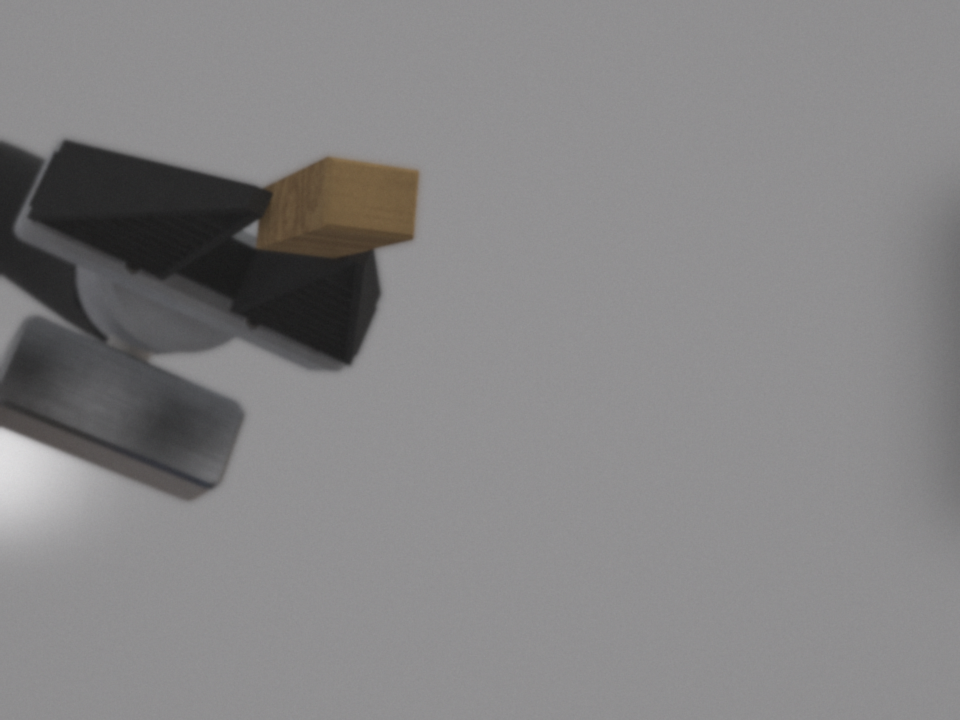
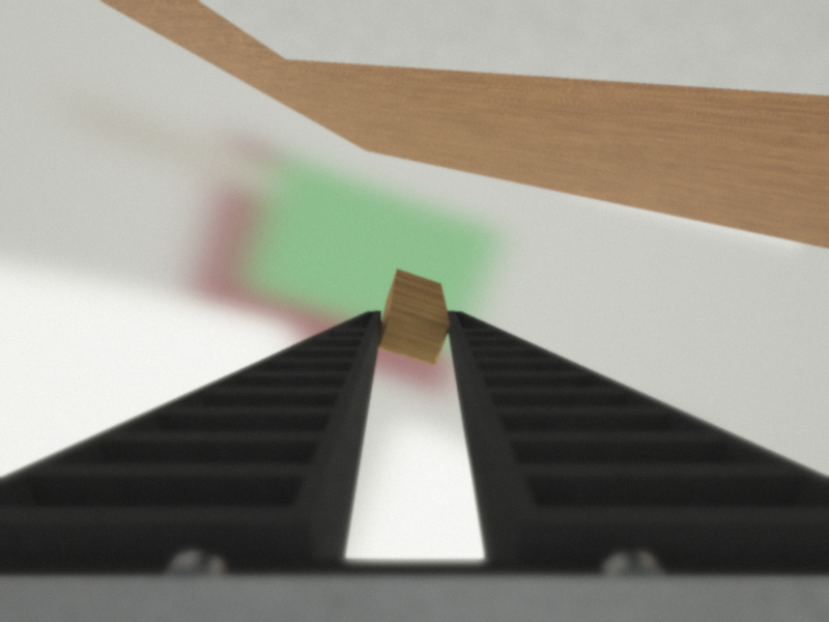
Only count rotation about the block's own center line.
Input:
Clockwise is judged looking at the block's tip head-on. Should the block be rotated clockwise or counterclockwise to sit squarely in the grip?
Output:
Clockwise
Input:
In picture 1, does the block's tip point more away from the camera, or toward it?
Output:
Toward
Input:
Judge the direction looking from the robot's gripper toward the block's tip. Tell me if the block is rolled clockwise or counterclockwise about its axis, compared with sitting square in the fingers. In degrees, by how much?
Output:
Clockwise, 19 degrees
